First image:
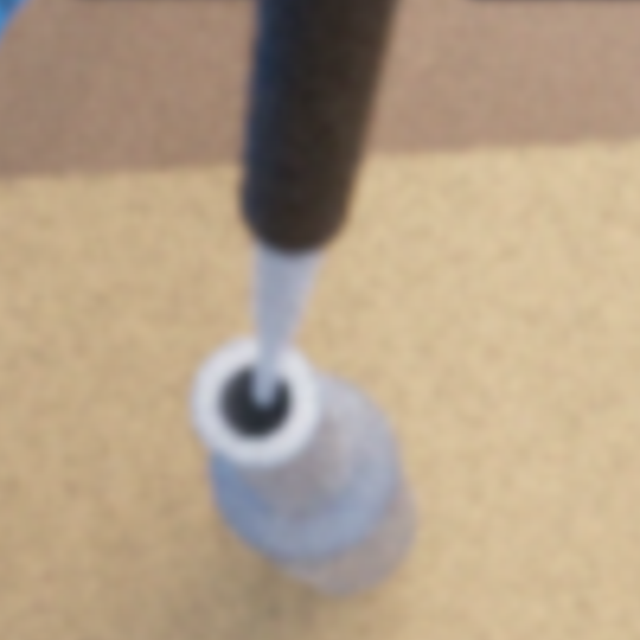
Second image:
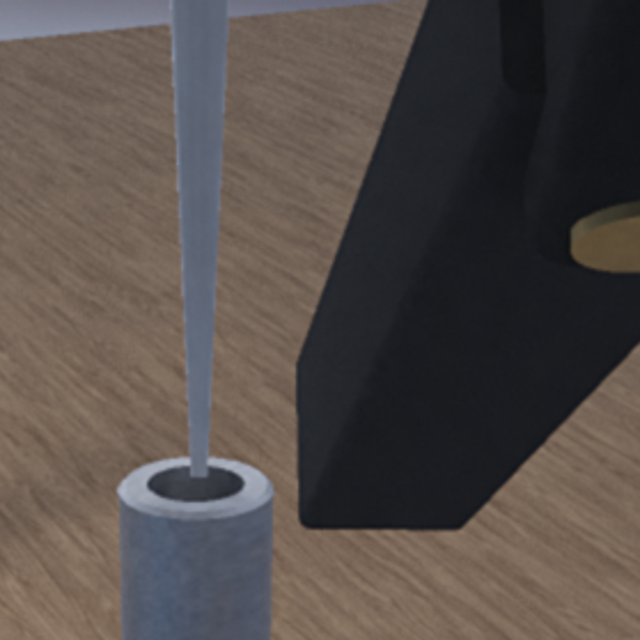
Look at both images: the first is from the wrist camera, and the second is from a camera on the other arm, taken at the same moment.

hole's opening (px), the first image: (255, 401)
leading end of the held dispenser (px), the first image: (264, 396)
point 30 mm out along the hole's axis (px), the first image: (218, 352)
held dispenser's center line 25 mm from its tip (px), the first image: (277, 314)
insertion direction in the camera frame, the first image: [-0.01, 0.19, 0.98]
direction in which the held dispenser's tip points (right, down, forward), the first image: [-0.13, 0.31, 0.94]
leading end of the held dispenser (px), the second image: (199, 475)
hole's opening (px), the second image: (195, 483)
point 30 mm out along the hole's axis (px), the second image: (195, 17)
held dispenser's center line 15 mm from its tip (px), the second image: (199, 247)
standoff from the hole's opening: 0 mm
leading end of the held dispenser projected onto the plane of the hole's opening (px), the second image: (199, 479)
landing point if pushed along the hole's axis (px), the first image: (264, 396)

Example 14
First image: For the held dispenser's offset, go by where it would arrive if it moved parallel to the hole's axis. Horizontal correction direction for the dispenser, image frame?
left

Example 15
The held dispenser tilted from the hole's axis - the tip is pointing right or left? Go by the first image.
left

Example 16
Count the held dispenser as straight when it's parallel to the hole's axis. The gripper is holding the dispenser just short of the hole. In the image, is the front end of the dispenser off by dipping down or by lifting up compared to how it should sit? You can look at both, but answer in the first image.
down

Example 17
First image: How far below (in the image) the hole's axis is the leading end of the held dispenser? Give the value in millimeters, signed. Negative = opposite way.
0
